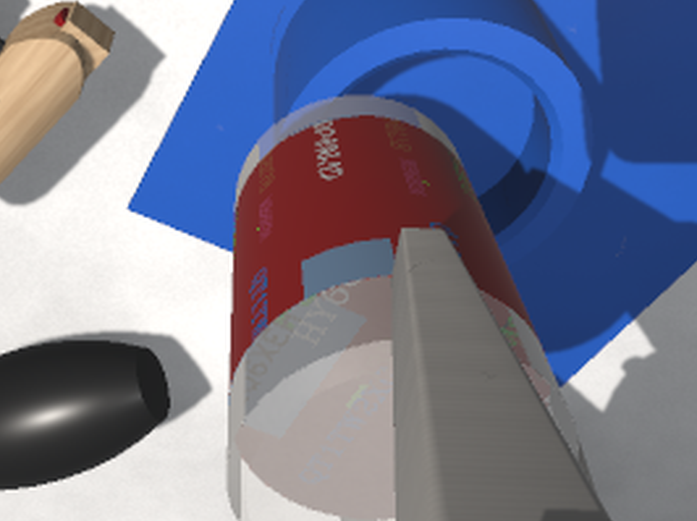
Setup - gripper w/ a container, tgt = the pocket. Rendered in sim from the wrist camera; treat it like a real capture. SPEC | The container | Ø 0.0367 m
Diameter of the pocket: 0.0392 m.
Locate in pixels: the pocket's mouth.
(432, 170)
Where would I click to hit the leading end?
(349, 200)
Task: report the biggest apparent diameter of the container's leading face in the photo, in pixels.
204 px
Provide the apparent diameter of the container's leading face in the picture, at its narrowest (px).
179 px
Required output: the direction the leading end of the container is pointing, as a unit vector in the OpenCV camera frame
[-0.04, -0.58, 0.81]
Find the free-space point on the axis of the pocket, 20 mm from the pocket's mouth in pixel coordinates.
(450, 244)
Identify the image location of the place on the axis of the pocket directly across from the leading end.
(437, 189)
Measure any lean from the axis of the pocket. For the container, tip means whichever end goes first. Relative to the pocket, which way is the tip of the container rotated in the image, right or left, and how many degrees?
Left, 2 degrees
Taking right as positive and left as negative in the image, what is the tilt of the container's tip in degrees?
-2°
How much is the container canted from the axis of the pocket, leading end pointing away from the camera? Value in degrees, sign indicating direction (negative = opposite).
6
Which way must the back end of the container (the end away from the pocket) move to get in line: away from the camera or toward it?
Away from the camera
